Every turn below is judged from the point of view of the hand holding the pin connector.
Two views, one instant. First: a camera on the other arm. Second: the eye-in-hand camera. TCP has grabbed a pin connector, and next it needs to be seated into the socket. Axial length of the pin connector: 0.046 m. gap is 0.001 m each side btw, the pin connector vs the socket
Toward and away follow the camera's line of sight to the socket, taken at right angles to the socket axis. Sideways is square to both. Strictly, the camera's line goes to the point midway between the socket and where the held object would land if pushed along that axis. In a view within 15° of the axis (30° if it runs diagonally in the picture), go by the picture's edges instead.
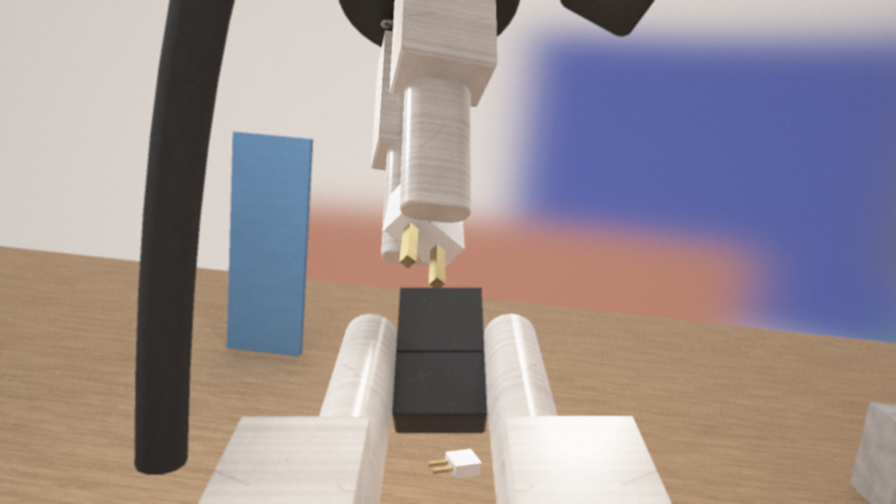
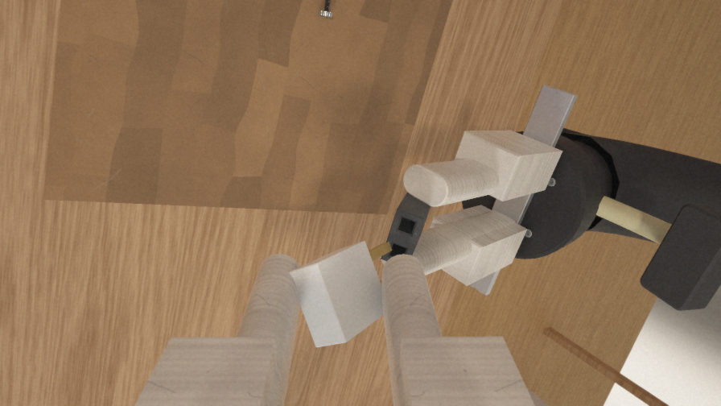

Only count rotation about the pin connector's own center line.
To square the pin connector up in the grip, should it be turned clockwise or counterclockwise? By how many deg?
clockwise, 26 degrees
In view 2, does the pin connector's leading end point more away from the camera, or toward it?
away
